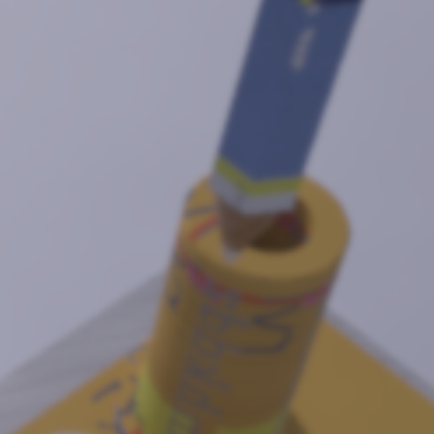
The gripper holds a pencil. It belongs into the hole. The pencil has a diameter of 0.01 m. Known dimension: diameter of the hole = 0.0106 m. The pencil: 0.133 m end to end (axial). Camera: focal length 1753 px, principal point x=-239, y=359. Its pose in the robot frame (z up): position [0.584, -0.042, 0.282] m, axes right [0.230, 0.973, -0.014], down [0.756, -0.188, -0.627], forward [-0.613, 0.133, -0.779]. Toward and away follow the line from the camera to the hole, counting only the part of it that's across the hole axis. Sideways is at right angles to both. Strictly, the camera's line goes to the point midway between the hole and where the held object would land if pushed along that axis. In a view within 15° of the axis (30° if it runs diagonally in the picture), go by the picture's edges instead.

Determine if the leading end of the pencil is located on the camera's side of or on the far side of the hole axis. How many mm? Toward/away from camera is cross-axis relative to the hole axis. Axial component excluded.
10 mm to the camera's side
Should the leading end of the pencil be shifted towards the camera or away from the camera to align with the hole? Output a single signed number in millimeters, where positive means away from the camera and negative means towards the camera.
10
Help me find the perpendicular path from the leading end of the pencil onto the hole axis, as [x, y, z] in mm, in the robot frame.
[-6.7, 7.9, 0.0]
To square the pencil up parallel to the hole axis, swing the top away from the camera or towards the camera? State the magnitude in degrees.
1° away
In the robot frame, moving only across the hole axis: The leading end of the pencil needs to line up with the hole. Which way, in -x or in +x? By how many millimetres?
7 mm -x
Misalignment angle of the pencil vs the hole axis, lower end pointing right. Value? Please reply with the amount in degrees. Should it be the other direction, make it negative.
-1
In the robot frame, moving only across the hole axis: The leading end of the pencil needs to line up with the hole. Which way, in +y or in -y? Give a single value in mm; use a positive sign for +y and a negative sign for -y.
8
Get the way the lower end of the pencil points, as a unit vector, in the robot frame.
[-0.02, 0.00, -1.00]
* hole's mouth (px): x=267, y=218
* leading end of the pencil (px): x=229, y=259
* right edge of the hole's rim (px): x=314, y=230
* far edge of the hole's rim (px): x=276, y=187
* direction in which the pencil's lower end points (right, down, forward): [0.00, 0.61, 0.79]
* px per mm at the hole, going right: 9.2
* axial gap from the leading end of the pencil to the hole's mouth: 2 mm
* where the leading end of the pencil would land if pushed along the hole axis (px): x=224, y=275
